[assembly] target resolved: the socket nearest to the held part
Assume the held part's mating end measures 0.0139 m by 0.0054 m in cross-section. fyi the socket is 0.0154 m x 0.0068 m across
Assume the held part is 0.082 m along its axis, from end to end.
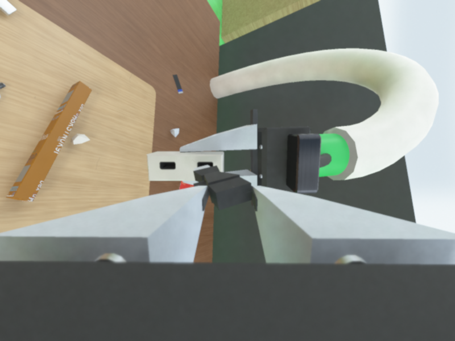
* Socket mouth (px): [205, 165]
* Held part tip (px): [201, 169]
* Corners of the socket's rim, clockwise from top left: [197, 162], [212, 162], [212, 168], [197, 168]
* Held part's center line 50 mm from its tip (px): [217, 182]
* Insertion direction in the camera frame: [0.01, -0.20, 0.98]
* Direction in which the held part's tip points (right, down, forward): [-0.35, -0.19, 0.92]
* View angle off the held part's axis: 17 deg

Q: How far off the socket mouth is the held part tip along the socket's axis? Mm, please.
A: Hard to tell when looking along the axis: roughly 9 to 30 mm. A look from the side would help.
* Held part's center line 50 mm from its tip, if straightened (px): [190, 183]
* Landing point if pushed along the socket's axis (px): [203, 166]

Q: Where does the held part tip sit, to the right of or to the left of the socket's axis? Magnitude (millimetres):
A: Left, 1.6 mm

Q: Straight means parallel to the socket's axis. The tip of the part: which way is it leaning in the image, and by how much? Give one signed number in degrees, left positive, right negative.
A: 21°

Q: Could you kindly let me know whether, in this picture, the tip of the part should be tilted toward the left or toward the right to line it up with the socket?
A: The tip should be tilted toward the right.

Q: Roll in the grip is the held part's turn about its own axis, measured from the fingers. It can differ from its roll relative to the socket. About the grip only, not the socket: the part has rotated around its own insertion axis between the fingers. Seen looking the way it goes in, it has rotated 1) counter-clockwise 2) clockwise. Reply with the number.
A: 1

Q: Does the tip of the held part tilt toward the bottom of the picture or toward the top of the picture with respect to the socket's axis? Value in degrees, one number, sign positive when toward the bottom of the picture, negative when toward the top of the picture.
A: 0
